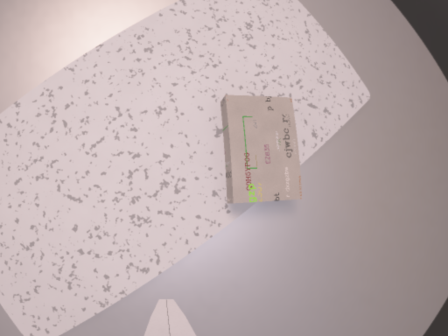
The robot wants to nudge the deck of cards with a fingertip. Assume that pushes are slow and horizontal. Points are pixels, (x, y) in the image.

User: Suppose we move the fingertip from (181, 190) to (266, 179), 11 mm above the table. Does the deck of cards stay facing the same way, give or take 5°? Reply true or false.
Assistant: false
